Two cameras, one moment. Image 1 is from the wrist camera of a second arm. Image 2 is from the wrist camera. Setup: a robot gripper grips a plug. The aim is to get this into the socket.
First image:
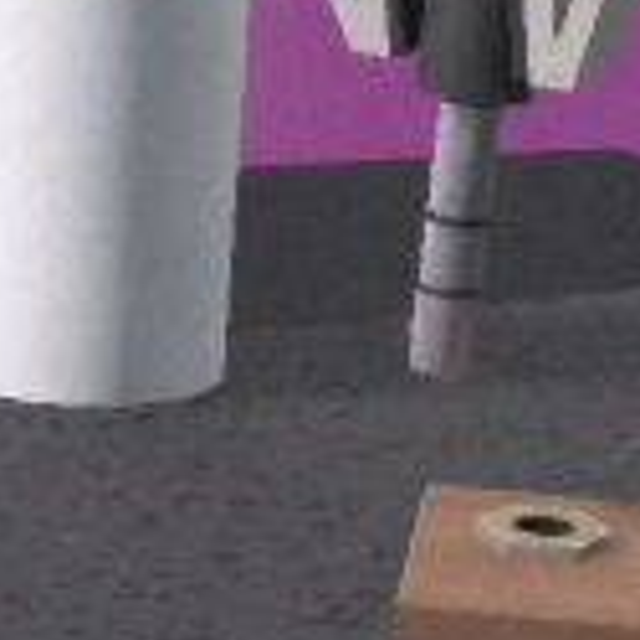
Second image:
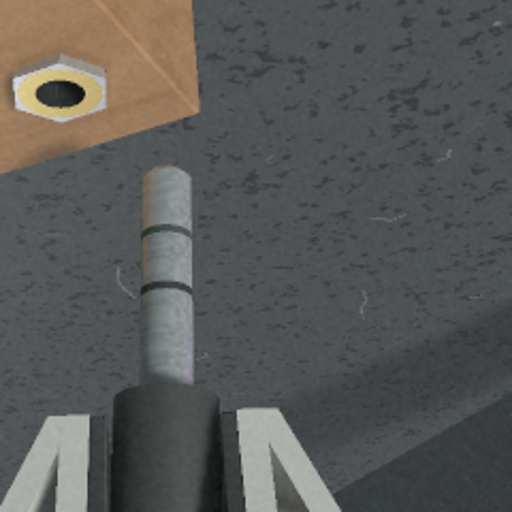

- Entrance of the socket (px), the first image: (544,526)
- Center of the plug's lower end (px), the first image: (437,375)
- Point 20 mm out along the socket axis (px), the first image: (562,339)
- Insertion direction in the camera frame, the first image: [-0.11, 0.97, 0.22]
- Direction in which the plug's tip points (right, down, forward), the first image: [-0.16, 0.96, 0.23]
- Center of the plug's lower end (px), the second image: (166,173)
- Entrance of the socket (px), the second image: (60,94)
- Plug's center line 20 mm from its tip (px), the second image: (166,318)
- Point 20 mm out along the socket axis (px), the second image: (58,224)
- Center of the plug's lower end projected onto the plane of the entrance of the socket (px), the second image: (162,88)
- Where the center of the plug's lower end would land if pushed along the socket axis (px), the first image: (426,498)
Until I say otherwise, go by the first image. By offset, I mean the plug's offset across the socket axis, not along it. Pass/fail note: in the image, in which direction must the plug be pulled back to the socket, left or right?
Right
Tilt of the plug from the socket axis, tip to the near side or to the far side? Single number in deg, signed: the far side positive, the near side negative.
1
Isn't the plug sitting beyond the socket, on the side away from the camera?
Yes
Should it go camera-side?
Yes.
